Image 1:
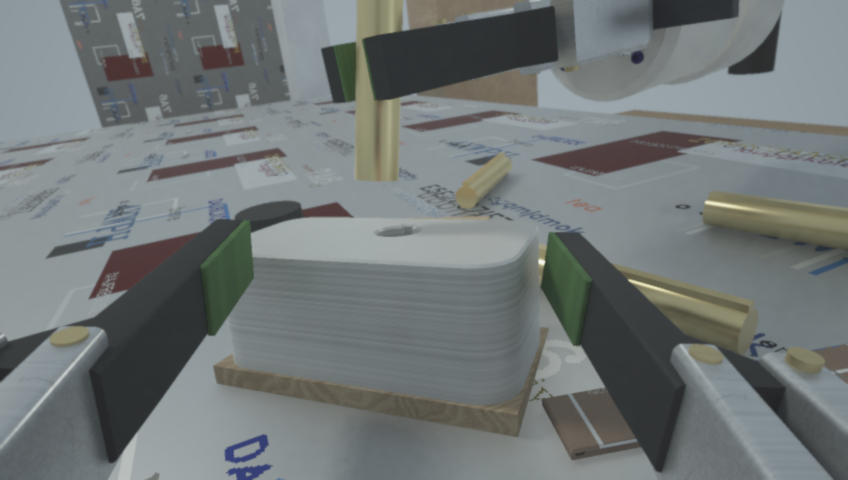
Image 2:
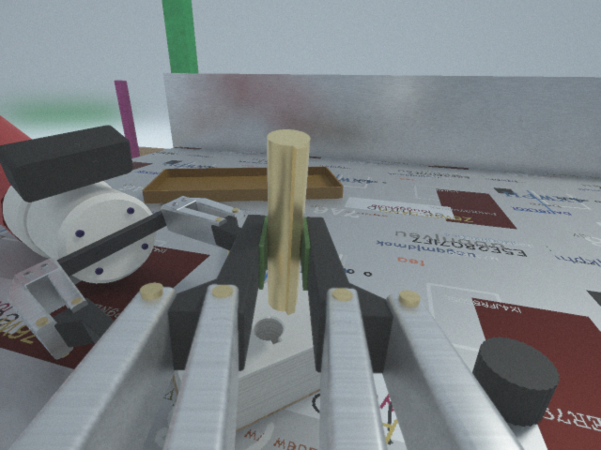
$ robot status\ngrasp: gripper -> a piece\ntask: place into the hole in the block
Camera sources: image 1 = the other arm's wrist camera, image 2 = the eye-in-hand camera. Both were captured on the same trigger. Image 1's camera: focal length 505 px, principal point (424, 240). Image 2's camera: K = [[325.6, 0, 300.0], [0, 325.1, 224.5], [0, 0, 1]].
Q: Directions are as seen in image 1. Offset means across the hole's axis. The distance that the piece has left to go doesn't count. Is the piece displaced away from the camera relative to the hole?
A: Yes

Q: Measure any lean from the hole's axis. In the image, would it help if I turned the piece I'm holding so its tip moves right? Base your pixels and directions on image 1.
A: Yes

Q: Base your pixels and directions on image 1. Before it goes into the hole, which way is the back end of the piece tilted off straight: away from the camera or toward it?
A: The back end is tilted 3° away from the camera.

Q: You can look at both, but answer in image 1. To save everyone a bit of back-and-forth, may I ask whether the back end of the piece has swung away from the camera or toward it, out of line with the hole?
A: Away
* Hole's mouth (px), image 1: (397, 230)
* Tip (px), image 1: (376, 179)
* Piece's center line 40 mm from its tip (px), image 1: (379, 38)
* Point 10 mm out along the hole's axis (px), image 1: (395, 198)
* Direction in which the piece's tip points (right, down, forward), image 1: [-0.04, 0.98, 0.19]
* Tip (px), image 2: (282, 299)
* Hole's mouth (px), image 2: (268, 327)
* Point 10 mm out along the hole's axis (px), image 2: (269, 311)
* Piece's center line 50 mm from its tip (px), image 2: (286, 203)
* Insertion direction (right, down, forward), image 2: [-0.08, 0.87, 0.49]
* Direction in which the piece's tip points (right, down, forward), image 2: [-0.06, 0.80, 0.59]
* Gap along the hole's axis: 15.4 mm
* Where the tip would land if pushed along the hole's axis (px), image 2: (281, 324)
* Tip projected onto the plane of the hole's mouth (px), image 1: (381, 229)

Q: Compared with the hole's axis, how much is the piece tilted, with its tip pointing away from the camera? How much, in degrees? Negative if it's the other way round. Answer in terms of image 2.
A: +7

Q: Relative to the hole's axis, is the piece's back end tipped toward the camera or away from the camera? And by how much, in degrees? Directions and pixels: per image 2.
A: Toward, 7°
